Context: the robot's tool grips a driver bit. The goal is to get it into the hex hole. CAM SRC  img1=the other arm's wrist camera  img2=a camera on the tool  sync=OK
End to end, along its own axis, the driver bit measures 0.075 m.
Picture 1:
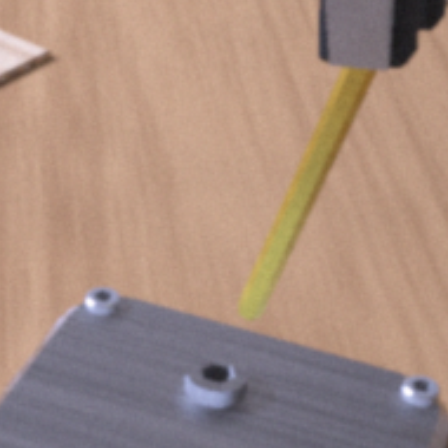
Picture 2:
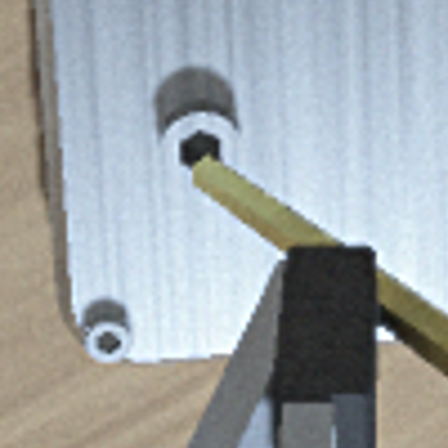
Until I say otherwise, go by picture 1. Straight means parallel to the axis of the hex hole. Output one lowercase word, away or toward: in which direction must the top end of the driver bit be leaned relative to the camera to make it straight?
away
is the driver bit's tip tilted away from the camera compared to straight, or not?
yes
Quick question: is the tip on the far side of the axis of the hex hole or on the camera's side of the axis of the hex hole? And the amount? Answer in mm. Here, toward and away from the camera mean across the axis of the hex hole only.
Camera's side, 2 mm
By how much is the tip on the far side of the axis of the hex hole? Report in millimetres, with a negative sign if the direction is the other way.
-2
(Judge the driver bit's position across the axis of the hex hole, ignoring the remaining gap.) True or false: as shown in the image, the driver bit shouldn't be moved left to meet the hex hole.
False
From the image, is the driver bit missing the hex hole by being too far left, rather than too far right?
No
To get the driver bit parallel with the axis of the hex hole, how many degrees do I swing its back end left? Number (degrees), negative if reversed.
10.6
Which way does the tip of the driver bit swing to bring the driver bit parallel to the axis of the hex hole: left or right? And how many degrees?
Right, 10.6°
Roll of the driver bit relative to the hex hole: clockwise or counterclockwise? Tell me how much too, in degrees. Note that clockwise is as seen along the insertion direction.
Unclear from this view: somewhere between 9.0° clockwise and 22.0° counterclockwise. I'd look again from closer, or from another side.
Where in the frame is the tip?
(249, 310)
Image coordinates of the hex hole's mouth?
(217, 372)
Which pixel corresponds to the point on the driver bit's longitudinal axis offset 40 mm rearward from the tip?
(338, 114)
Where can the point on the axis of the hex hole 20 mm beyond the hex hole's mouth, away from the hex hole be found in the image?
(229, 254)
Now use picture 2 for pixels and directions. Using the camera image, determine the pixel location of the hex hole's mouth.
(201, 151)
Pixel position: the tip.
(207, 173)
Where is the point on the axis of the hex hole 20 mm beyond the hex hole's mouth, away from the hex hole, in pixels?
(204, 247)
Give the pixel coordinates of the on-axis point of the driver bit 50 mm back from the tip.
(380, 296)
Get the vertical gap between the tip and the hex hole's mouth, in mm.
12 mm
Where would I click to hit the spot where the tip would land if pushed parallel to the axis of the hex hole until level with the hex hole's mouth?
(205, 118)
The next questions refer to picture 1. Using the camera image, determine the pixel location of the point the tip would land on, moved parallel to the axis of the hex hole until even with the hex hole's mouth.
(241, 381)
